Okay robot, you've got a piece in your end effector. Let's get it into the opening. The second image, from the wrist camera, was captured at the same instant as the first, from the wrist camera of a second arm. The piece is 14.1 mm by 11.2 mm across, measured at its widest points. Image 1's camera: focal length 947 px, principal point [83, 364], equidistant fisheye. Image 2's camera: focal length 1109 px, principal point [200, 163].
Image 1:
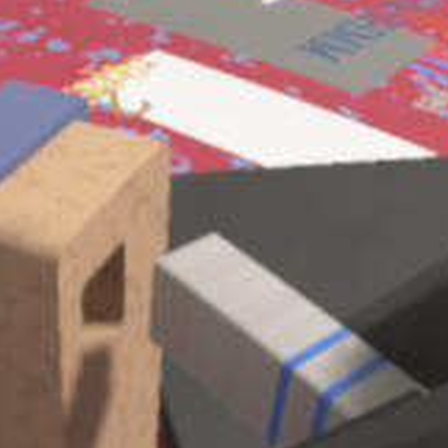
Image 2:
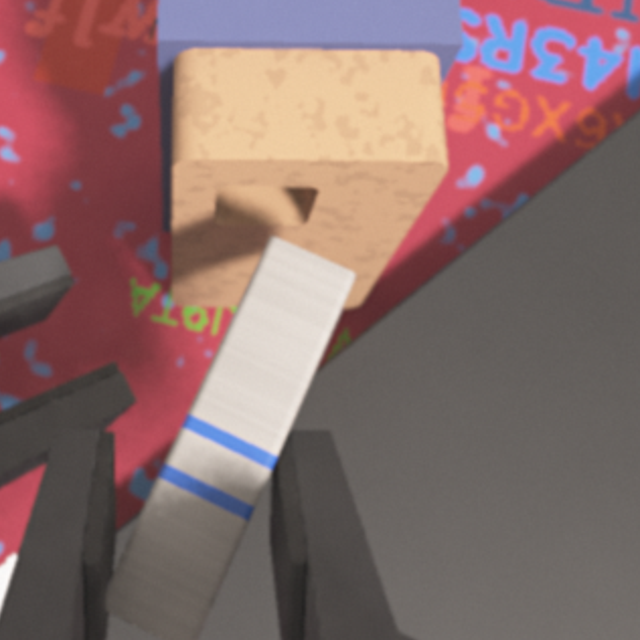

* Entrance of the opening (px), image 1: [104, 308]
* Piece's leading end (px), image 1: [182, 287]
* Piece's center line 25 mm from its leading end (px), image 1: [315, 393]
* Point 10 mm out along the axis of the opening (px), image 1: [170, 329]
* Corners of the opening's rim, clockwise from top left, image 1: [126, 237], [124, 325], [82, 378], [80, 288]
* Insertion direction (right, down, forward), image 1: [-0.88, -0.31, 0.36]
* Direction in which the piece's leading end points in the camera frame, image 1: [-0.60, -0.56, 0.58]
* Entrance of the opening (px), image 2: [264, 206]
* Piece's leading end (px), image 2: [307, 268]
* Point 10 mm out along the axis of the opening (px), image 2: [265, 280]
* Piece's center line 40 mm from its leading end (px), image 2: [168, 577]
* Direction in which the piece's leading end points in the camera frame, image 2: [0.42, -0.85, 0.30]
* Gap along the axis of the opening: 9.3 mm
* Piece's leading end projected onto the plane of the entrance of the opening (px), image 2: [305, 198]
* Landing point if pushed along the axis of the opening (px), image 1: [120, 268]
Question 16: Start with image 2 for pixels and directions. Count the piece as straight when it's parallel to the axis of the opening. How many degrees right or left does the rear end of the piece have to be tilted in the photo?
25° right.
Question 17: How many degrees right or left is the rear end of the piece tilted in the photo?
25° left.
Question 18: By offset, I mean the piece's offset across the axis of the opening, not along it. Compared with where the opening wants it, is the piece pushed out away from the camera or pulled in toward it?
Pulled in
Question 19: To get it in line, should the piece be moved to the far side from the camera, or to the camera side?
To the far side from the camera, 3.0 mm.
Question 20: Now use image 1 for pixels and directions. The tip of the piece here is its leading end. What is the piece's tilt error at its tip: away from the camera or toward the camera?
The tip is off by 18° away from the camera.
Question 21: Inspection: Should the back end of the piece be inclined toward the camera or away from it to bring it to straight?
The back end should be inclined 18° away from the camera.
